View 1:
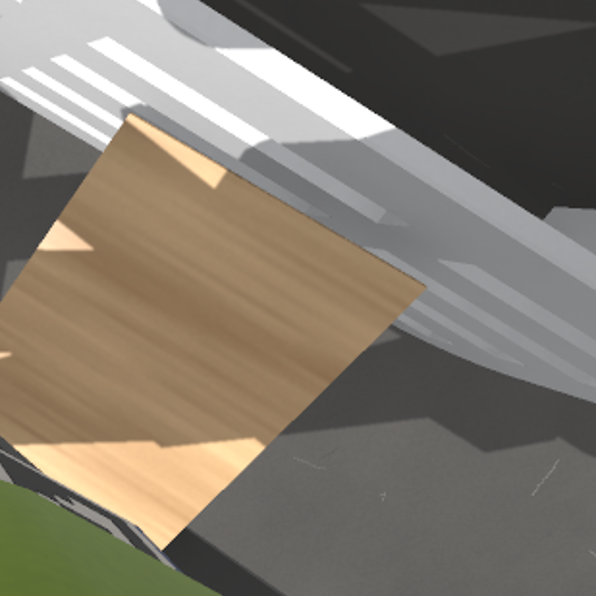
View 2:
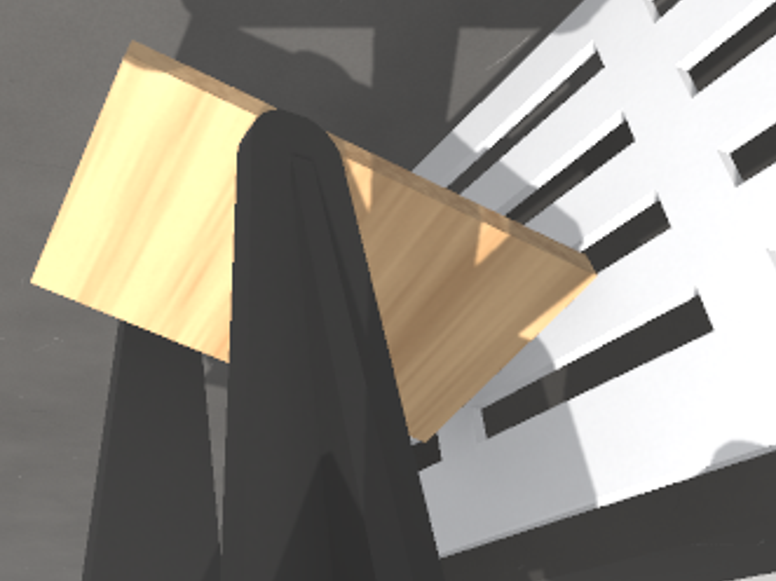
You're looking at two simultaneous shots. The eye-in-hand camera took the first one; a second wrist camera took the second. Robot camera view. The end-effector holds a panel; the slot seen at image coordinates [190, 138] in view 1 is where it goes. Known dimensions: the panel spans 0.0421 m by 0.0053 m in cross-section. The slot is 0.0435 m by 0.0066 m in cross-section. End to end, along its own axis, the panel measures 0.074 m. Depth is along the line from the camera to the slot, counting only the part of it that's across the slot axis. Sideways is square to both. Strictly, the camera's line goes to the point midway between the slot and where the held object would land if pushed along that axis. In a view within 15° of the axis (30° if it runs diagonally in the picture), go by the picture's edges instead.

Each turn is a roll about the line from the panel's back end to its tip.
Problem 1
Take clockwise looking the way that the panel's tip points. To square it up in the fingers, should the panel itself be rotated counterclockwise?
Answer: No
